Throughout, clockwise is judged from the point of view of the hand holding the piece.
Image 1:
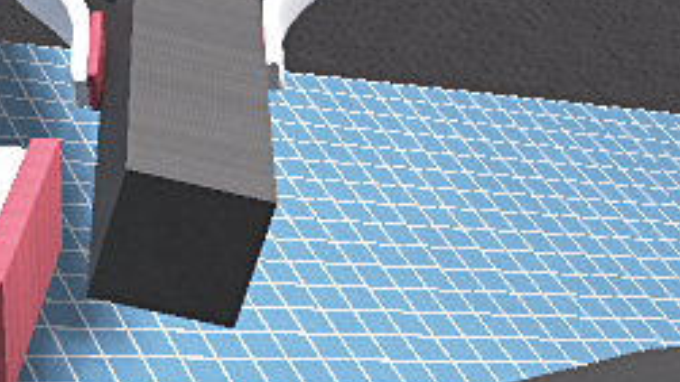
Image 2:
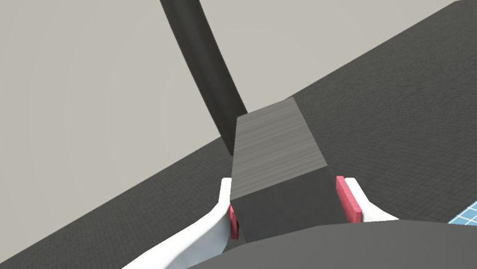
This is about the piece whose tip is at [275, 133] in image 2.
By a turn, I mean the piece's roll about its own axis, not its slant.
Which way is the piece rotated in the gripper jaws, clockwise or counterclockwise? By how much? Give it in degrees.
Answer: Counterclockwise, 20.9°

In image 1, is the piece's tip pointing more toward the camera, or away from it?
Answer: Toward
